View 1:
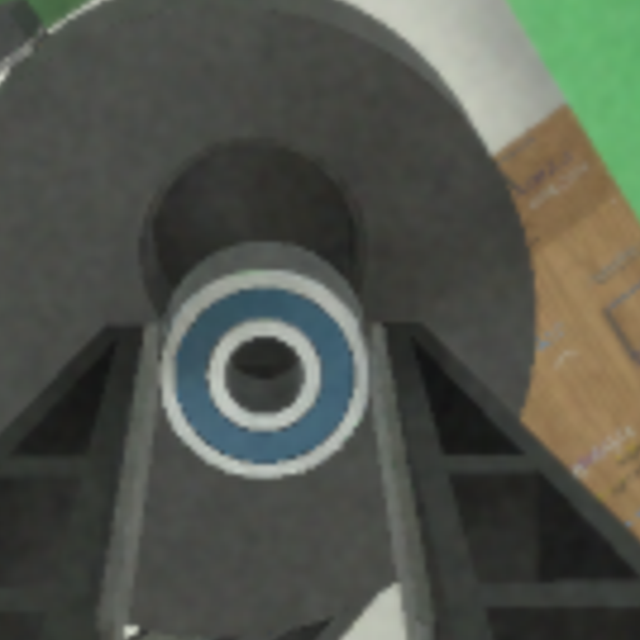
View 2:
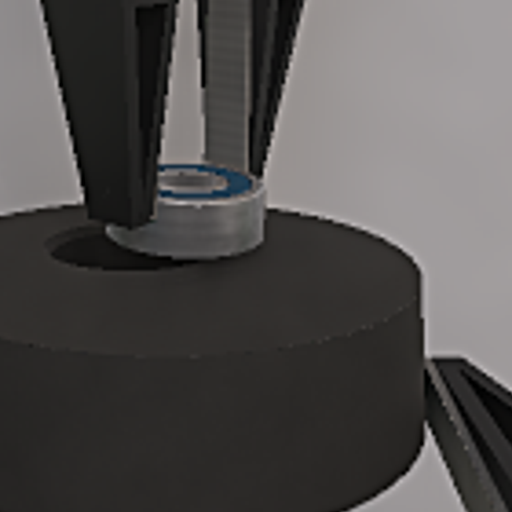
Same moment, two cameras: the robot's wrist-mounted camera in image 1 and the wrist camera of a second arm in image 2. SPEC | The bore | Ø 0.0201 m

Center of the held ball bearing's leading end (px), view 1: [264, 341]
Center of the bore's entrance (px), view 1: [253, 250]
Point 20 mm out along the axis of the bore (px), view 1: [258, 347]
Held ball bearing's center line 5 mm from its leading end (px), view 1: [264, 369]
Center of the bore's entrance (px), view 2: [131, 244]
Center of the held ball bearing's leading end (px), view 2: [185, 231]
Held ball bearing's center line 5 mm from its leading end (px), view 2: [186, 189]
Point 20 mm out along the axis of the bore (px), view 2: [132, 82]
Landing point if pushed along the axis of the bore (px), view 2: [185, 253]
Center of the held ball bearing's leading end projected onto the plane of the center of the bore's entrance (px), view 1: [263, 329]

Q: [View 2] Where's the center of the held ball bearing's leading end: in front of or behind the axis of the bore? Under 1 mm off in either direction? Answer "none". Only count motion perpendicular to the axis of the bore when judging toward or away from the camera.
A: In front

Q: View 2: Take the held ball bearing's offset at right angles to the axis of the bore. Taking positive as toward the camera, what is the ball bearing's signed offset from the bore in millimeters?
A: +4 mm

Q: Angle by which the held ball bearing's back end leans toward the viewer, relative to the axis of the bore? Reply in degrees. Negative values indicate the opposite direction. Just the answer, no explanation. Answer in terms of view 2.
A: 3

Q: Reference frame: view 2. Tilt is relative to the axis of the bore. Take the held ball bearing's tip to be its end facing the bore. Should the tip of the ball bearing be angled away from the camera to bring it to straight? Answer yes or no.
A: no

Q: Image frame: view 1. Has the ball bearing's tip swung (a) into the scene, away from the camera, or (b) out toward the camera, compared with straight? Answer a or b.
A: b

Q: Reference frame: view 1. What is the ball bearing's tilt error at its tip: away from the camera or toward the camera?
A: The tip is off by 3° toward the camera.

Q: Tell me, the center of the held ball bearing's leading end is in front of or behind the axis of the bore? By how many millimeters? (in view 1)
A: Behind, 8 mm

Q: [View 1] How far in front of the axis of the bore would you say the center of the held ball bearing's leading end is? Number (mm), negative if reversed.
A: -8
